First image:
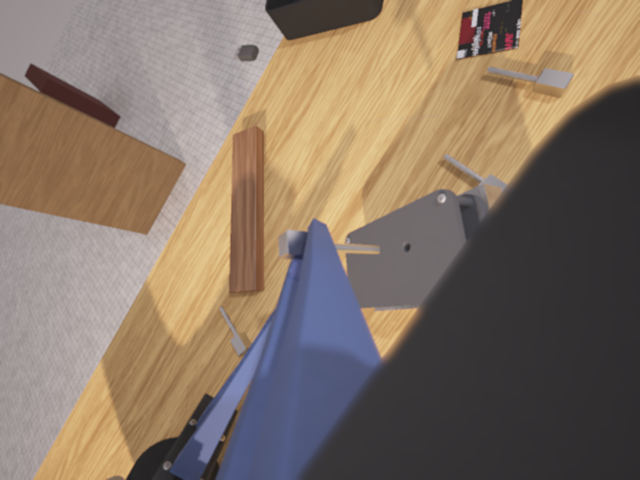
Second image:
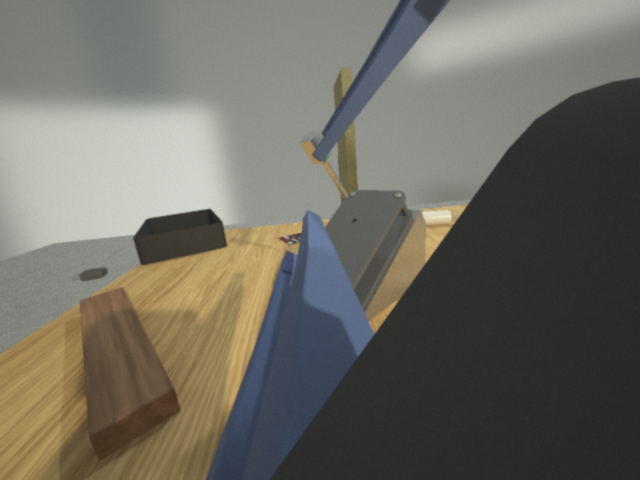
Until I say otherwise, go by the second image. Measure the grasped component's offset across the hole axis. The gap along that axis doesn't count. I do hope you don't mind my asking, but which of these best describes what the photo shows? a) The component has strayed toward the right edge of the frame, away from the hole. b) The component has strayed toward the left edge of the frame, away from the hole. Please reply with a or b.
a
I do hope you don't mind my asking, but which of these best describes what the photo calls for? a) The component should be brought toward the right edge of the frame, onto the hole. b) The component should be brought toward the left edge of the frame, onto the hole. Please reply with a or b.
b
